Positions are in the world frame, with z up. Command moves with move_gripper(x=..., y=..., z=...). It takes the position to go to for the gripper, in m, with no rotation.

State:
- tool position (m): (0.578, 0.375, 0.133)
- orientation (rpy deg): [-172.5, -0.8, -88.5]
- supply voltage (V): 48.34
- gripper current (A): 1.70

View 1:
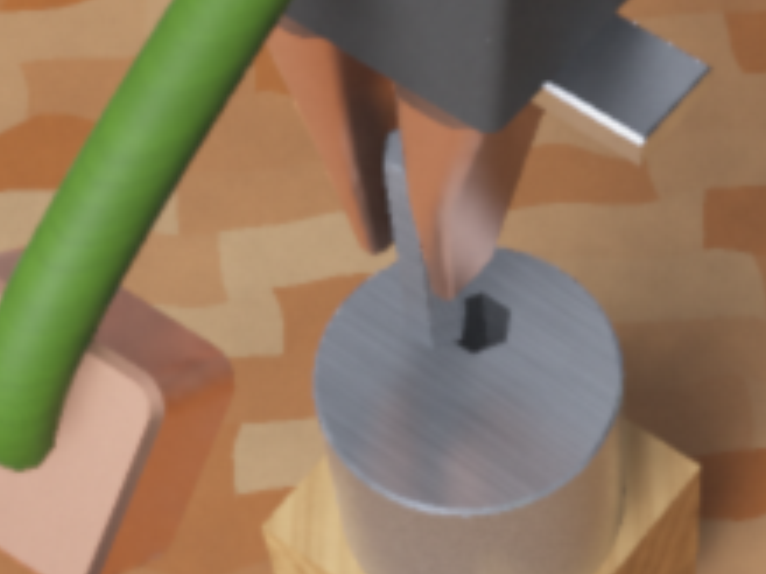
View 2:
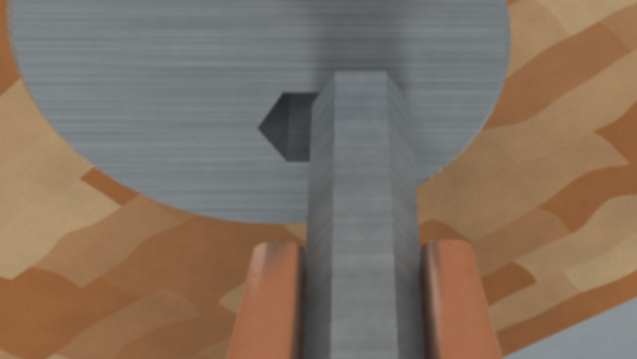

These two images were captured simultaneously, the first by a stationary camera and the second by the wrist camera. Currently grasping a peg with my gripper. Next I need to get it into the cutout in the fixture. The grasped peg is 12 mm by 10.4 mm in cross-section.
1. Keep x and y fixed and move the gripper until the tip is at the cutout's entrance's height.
move_gripper(x=0.578, y=0.375, z=0.133)
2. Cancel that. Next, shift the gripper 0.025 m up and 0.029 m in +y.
move_gripper(x=0.578, y=0.404, z=0.158)
